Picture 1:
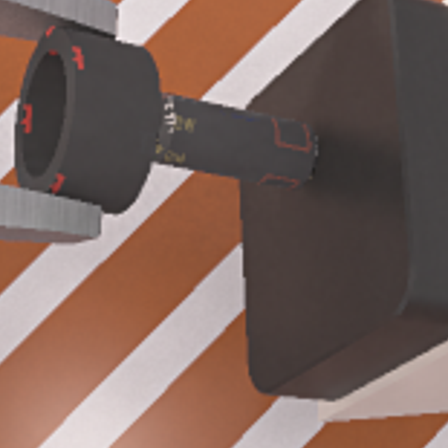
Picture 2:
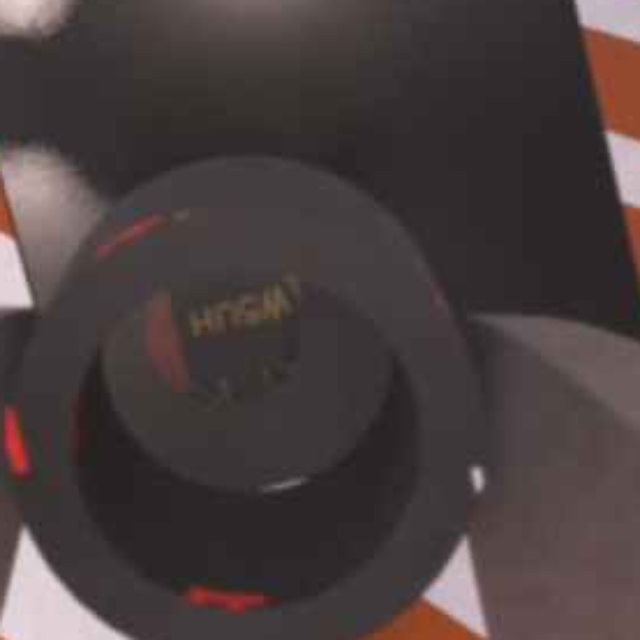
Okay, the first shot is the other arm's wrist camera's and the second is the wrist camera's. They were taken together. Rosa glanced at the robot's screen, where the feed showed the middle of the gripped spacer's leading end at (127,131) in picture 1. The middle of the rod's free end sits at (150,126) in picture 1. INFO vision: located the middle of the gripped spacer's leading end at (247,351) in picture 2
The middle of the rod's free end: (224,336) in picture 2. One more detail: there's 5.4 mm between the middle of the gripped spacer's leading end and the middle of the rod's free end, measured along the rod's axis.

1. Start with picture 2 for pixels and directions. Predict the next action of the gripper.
It's lined up and straight, so slide it straight on.
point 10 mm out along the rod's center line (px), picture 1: (105,116)
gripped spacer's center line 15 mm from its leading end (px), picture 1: (57,117)
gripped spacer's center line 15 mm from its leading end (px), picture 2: (246,424)
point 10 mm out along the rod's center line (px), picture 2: (221,378)
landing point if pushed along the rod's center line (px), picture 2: (247,329)
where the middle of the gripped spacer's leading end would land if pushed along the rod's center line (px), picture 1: (151,135)
